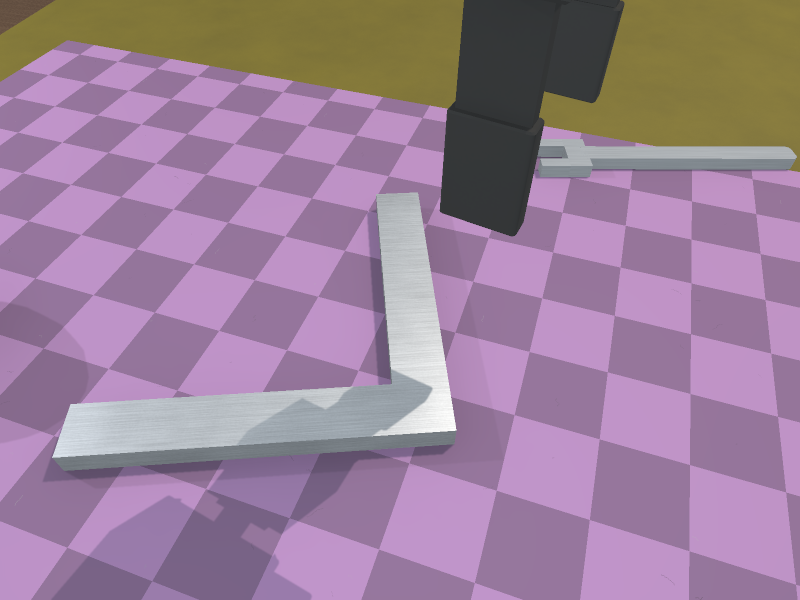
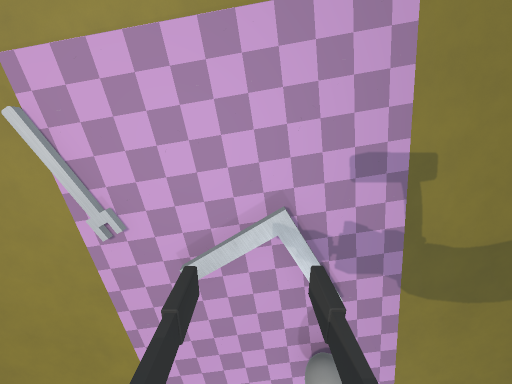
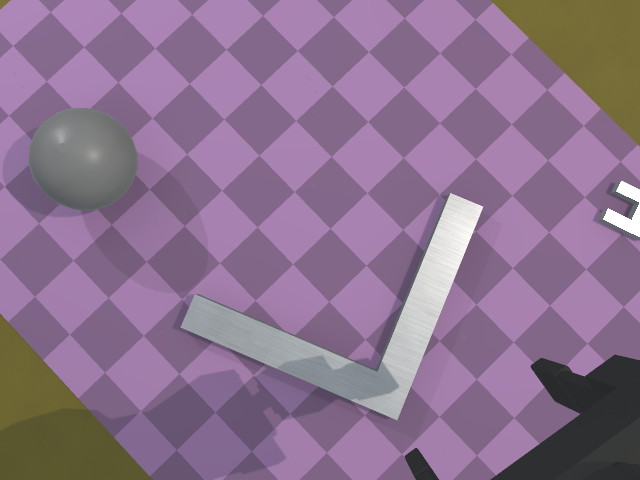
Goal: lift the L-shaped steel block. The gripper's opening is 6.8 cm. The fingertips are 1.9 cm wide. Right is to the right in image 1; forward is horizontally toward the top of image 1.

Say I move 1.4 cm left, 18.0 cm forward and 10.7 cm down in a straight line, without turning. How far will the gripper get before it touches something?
All the way
